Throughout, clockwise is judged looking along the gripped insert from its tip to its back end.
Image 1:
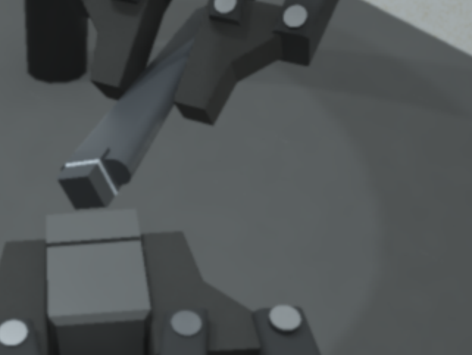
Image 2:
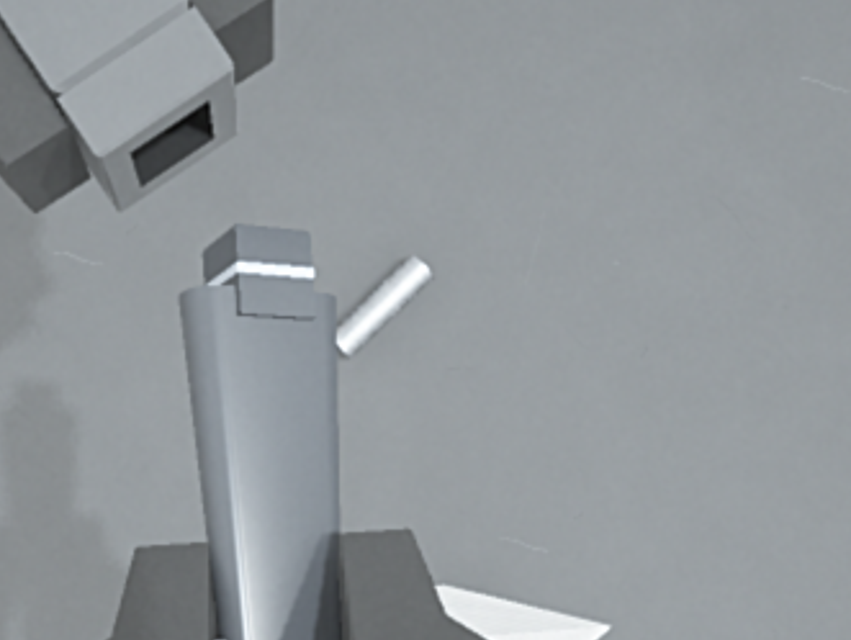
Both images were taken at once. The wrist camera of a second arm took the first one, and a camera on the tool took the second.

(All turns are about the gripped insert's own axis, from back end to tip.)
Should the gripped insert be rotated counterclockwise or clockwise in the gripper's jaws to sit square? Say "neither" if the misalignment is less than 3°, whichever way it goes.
Clockwise
